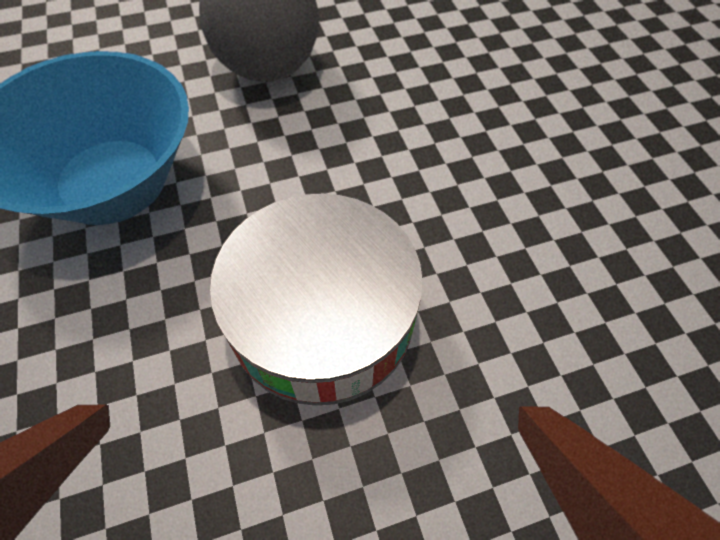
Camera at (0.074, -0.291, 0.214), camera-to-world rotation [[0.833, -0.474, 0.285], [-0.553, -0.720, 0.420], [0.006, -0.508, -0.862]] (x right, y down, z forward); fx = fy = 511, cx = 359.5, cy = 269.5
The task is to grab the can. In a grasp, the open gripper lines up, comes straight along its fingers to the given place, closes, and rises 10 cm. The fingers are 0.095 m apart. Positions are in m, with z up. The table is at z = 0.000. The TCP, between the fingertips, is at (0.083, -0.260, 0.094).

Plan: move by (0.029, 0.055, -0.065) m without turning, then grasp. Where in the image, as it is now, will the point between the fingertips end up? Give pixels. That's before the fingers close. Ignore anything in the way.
(318, 303)

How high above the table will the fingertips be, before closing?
0.029 m

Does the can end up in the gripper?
Yes.

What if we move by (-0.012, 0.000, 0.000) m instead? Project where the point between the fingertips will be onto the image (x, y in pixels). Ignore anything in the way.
(269, 445)

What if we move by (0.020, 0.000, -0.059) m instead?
(377, 428)
